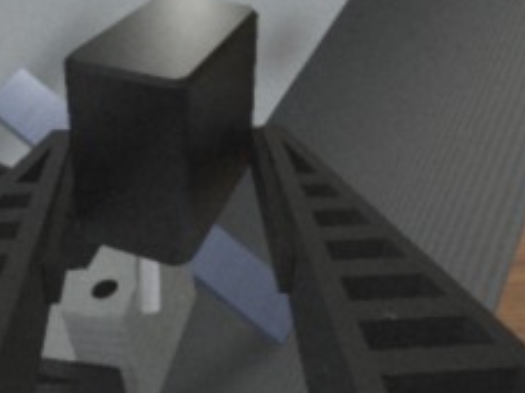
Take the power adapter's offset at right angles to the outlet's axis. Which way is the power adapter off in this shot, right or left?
It's off to the right.
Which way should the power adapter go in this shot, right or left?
It should go left.
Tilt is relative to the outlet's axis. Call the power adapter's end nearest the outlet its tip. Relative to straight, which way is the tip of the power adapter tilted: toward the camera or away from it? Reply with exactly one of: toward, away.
away
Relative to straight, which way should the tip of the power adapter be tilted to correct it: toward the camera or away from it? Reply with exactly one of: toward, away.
toward
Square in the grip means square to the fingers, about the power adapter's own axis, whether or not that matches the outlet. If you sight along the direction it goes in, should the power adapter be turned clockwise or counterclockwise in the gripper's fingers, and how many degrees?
Counterclockwise, 26 degrees
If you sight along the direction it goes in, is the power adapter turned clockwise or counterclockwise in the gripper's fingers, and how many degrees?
Clockwise, 26 degrees
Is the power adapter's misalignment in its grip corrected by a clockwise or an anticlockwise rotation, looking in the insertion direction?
Anticlockwise
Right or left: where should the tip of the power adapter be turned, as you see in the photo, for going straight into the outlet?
right
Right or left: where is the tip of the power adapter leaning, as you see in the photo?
left
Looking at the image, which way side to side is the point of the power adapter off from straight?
Left
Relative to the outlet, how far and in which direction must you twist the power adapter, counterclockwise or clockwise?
Twist it 7° counterclockwise.
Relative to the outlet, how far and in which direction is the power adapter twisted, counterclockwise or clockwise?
It's twisted 7° clockwise.
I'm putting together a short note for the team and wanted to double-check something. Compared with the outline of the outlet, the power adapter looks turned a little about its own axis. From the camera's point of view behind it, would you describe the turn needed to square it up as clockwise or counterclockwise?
Counterclockwise
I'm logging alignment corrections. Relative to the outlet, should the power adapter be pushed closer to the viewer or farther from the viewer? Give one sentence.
It should be pushed farther from the viewer.
